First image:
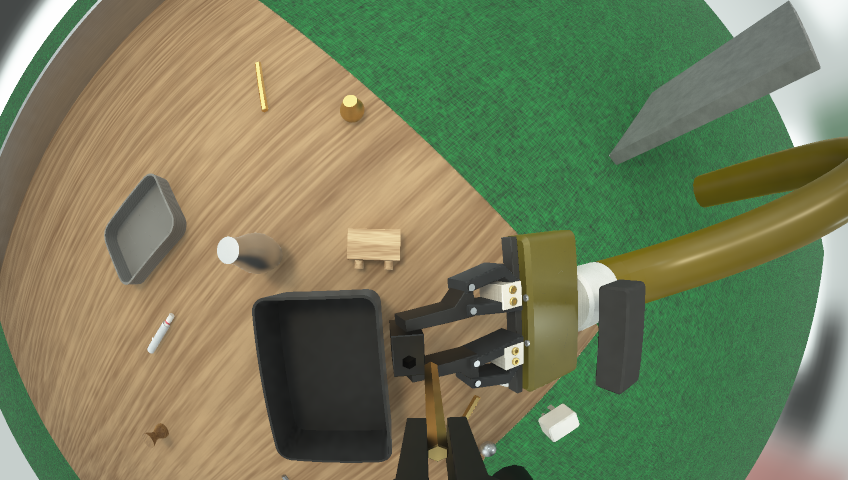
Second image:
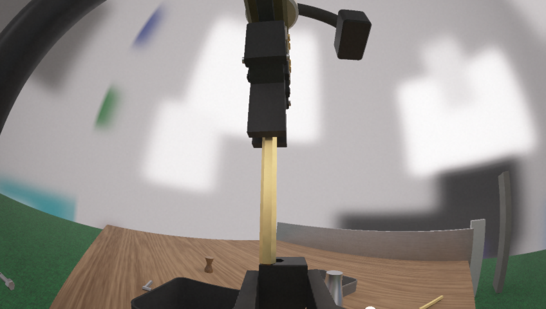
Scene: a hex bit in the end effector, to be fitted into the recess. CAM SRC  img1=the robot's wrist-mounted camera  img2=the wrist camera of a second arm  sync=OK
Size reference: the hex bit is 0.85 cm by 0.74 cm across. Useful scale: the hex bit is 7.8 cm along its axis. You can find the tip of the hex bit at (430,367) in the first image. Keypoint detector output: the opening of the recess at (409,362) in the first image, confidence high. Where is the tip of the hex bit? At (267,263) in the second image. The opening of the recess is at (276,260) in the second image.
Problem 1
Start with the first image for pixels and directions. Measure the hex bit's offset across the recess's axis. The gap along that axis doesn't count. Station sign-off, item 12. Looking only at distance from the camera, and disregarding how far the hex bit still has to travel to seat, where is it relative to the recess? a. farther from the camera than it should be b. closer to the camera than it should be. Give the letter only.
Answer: a
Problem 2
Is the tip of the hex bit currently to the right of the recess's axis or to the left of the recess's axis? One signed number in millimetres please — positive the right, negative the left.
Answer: 11
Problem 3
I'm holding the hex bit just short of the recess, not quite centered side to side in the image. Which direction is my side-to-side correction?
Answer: Leftward.
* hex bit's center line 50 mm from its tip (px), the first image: (434,413)
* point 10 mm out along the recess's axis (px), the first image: (411,369)
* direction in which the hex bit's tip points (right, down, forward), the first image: [-0.01, -0.01, 1.00]
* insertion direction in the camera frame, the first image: [-0.14, 0.01, 0.99]
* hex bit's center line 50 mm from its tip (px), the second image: (268,170)
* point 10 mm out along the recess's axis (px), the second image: (276,243)
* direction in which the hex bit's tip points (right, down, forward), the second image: [-0.01, 0.93, -0.37]
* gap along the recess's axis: 2 mm
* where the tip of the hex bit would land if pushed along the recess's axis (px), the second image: (267,266)
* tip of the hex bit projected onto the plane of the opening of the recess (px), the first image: (430,366)
